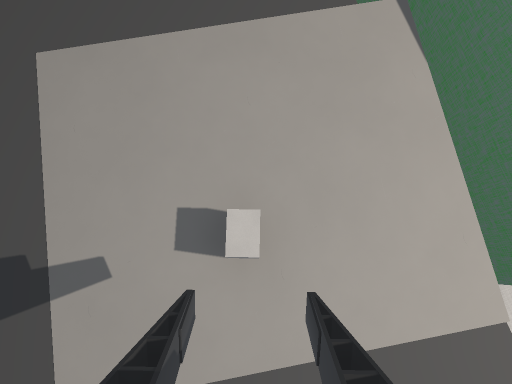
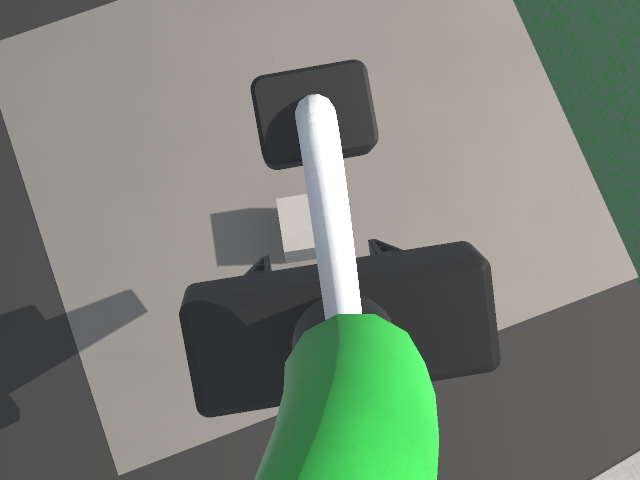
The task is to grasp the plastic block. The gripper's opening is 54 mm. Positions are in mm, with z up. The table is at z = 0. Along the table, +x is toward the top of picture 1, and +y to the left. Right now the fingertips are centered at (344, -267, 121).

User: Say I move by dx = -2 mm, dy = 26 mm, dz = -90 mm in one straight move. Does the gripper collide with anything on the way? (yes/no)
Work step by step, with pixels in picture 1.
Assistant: Path of the gripper's tip: (250, 305) to (215, 294)
Height above the table: 121 mm to 31 mm
Nothing is in the way.
Answer: no
